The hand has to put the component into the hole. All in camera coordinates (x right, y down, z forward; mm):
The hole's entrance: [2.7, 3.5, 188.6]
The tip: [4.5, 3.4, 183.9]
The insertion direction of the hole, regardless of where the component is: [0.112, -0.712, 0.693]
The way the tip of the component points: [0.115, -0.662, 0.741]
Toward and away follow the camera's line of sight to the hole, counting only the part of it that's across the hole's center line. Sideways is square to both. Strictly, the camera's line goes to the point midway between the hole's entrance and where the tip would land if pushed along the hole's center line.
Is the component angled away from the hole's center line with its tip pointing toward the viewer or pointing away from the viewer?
away
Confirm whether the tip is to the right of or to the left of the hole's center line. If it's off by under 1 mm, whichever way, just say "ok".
right
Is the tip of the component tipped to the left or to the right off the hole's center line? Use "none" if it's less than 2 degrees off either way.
none
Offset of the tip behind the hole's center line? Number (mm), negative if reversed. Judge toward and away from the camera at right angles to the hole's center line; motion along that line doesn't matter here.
-4
